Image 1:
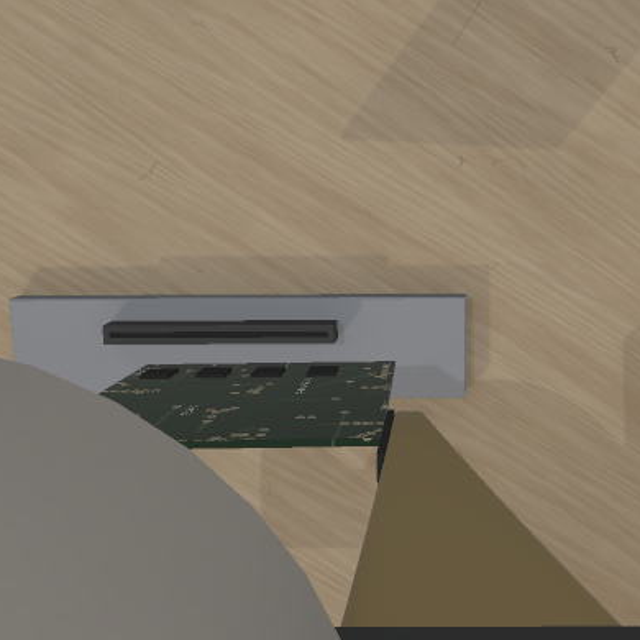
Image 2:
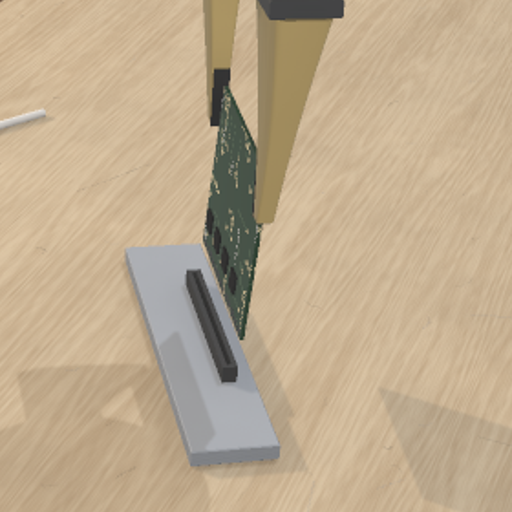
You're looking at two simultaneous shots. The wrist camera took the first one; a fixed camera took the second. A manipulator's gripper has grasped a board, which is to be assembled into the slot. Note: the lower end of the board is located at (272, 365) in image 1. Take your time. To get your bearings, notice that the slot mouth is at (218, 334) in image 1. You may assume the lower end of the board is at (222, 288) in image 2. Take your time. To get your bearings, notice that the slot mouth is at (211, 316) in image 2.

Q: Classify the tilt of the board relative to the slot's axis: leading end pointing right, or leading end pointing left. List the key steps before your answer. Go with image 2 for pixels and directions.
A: Leading end at (222, 288)
50 mm back along its center line: (239, 174)
If it were straight, that would be at (230, 172)
The difference has a component of 9.0 px right
At about 2.74 px/mm, that's 9.0 / 2.74 = 3.3 mm
Its back end leans asin(3.3 / 50) = 4° that way, so its leading end points left
Answer: Left
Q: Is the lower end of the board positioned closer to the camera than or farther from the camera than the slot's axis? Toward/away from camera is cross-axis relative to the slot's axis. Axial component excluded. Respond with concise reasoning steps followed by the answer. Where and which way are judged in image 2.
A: Image 2: leading end at (222, 288), slot at (211, 316)
Image 1: leading end at (272, 365), slot at (218, 334)
Let g be the gap along the axis, d the offset away from image 2's camera, and s the offset to the right in image 2
s ≈ 3.6 mm
In image 2 it looks 10.9 mm out along the axis: 0.84 g + 0.54 d = 10.9
In image 1 it looks 15.7 mm across the axis (down is positive): -0.78 d - 0.62 s = 15.7
Solving: g = 27.8 mm, d = -23.0 mm
Answer: Closer
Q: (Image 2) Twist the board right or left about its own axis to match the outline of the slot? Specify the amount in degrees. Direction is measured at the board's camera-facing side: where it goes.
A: 0 degrees
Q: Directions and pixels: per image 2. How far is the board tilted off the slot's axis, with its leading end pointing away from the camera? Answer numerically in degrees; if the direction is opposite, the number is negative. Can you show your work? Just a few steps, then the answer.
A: If it were straight, the board would be seen about 58° from end-on
It's seen about 57° from end-on
Its back end leans 58 - 57 = 1° closer to the camera, so its leading end points farther from the camera
Answer: 1
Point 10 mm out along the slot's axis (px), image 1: (208, 342)
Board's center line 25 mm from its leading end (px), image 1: (251, 387)
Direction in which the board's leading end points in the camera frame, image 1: [-0.03, -0.08, 1.00]
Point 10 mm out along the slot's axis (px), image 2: (212, 295)
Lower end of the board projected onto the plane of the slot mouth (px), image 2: (217, 348)
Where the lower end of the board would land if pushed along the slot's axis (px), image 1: (292, 341)
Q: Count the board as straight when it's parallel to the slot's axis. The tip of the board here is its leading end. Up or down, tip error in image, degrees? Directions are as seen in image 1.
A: Down 3°
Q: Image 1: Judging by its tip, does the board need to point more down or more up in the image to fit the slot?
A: up
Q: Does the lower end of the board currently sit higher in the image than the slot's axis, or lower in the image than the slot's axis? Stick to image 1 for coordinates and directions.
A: Lower
